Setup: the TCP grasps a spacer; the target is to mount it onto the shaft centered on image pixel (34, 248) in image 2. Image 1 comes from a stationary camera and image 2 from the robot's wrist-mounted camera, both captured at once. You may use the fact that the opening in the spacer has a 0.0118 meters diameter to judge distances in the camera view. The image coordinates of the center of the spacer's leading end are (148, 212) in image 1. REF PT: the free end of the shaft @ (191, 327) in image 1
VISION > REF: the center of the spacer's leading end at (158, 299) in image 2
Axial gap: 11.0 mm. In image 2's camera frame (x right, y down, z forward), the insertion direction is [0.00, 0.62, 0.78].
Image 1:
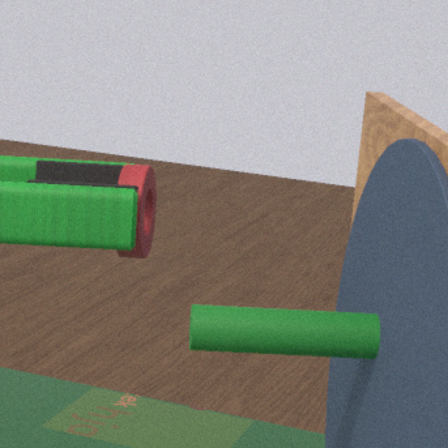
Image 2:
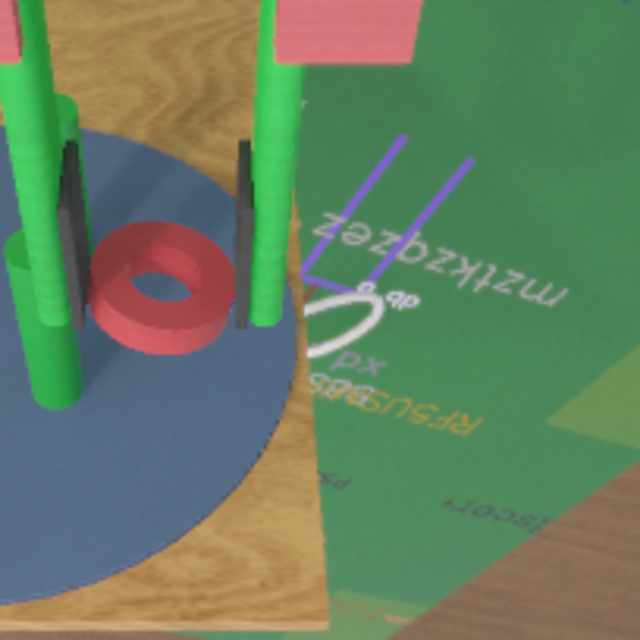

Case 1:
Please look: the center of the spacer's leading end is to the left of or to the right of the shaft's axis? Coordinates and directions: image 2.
right

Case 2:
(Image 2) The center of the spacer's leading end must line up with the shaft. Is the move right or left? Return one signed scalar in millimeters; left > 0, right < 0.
20

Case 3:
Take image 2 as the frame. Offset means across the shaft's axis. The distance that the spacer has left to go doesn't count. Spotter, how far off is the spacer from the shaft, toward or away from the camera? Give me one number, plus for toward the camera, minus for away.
+25 mm

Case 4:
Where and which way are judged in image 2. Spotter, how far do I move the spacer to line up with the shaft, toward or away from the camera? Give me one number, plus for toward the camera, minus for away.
-25 mm

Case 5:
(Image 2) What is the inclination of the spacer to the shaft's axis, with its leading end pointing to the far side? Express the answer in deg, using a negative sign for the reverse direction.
0

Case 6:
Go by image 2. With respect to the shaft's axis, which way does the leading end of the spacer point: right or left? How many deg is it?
11° left

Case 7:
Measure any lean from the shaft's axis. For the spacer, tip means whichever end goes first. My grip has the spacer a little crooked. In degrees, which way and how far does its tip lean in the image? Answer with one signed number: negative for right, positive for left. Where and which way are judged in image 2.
11°
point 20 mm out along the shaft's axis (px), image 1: (105, 322)
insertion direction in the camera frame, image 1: [1.00, 0.05, 0.06]
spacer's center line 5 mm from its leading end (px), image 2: (163, 278)
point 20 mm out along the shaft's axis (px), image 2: (20, 165)
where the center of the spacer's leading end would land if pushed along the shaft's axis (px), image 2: (160, 341)
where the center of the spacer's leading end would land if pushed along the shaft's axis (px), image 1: (192, 214)

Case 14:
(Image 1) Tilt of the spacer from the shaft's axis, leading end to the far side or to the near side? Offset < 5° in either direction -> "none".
near side
